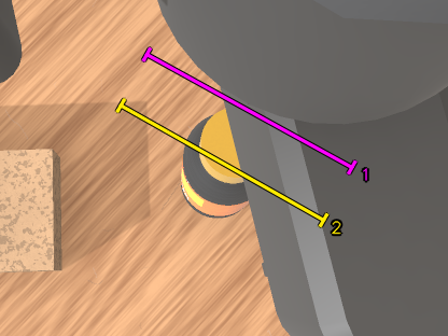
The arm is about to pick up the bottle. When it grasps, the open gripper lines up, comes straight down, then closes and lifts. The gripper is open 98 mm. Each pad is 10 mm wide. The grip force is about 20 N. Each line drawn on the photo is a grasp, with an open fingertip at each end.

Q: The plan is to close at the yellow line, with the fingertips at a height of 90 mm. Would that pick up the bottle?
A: Yes
